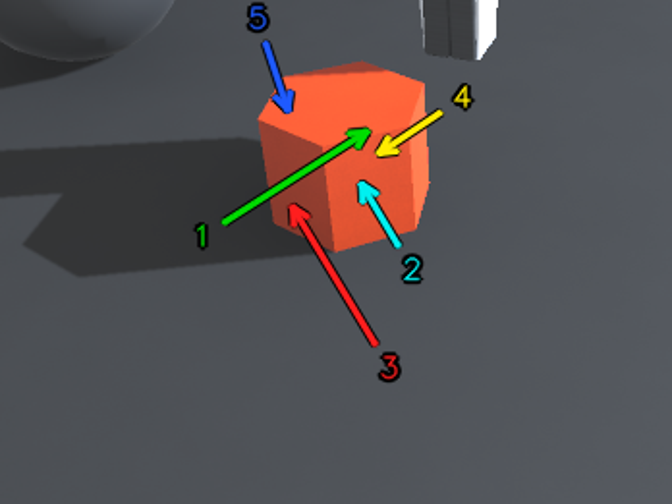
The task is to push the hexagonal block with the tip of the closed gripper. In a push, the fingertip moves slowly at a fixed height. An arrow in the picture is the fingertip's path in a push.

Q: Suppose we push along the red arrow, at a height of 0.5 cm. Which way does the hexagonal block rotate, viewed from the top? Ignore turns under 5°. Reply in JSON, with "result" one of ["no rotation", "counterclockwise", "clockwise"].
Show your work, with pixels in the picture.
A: The push goes from [374, 343] to [292, 207].
In the picture, it goes mostly up.
The center of mass is at [349, 153]. Projected to the push's height, it's at [352, 187].
The push's line passes left of the center of mass.
Pushing up, left of the center of mass, turns it clockwise.
Answer: {"result": "clockwise"}
